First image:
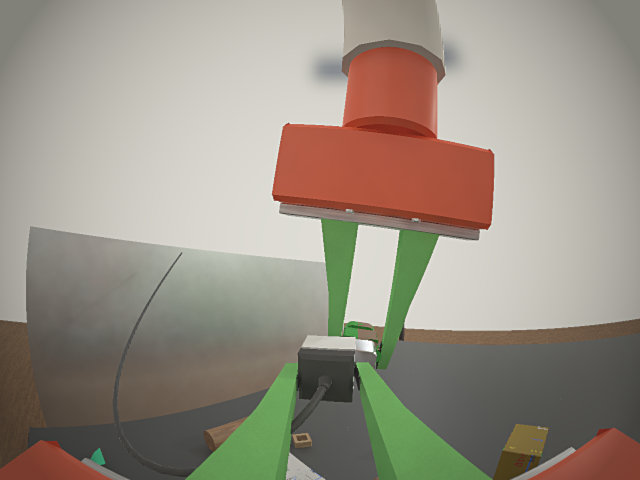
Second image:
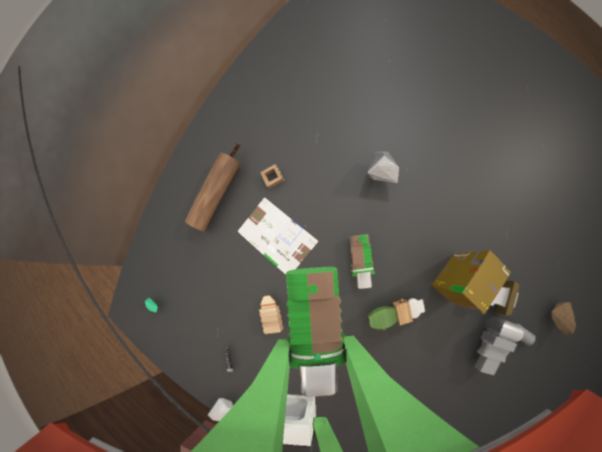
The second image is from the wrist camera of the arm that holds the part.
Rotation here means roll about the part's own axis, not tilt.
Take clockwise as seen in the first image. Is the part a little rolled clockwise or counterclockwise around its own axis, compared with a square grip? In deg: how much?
0.0 deg

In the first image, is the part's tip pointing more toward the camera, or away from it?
Toward
